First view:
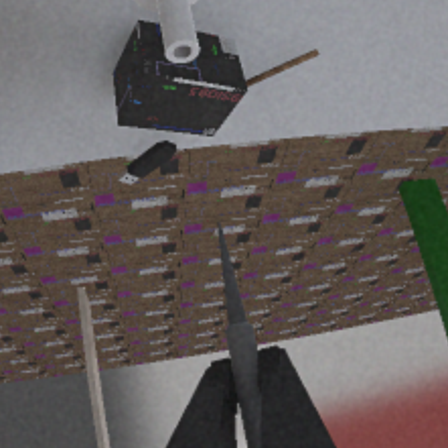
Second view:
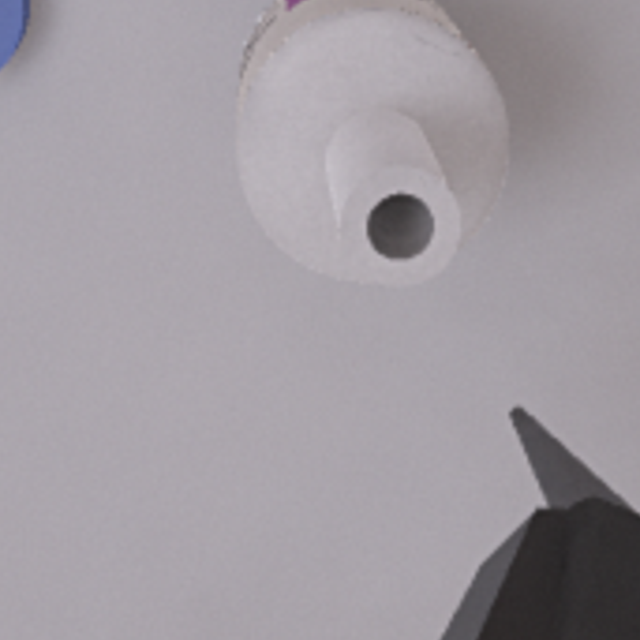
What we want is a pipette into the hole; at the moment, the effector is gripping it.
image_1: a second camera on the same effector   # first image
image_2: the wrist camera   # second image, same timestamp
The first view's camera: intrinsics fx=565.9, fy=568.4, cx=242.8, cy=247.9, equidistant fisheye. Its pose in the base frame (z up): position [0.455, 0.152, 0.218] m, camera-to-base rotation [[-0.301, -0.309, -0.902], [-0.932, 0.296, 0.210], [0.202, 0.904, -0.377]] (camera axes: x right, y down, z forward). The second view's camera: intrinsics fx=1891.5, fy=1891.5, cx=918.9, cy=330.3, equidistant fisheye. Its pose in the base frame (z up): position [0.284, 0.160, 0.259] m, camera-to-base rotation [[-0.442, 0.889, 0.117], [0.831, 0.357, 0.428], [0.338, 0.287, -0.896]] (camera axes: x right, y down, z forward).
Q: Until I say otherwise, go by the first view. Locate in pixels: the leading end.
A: (218, 223)
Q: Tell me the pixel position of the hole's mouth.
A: (182, 52)
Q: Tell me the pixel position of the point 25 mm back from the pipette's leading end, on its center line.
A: (235, 307)
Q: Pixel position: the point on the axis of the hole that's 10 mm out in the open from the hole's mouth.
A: (186, 73)
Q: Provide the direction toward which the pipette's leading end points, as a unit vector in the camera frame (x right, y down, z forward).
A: [-0.19, -0.93, 0.31]
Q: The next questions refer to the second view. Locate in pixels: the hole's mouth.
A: (400, 227)
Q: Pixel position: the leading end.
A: (517, 414)
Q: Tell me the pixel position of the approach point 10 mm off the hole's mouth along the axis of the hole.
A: (409, 253)
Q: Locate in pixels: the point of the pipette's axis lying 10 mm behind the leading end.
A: (552, 463)
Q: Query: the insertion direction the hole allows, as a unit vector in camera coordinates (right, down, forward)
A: [-0.34, -0.29, 0.90]
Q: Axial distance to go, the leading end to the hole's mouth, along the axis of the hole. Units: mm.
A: 63.4 mm
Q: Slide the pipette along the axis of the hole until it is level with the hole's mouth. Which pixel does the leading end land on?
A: (422, 191)
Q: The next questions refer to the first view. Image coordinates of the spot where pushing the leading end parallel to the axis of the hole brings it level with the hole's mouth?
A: (185, 59)
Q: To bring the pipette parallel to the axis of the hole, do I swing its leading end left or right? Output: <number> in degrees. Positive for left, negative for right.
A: +1
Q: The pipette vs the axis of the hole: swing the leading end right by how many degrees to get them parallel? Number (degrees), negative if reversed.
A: -1
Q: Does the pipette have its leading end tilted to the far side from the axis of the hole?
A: no
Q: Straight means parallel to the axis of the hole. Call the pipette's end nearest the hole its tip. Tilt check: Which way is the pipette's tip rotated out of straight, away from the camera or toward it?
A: The tip is rotated 4° toward the camera.
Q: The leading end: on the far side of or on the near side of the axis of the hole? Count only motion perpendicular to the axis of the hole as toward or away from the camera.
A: far side
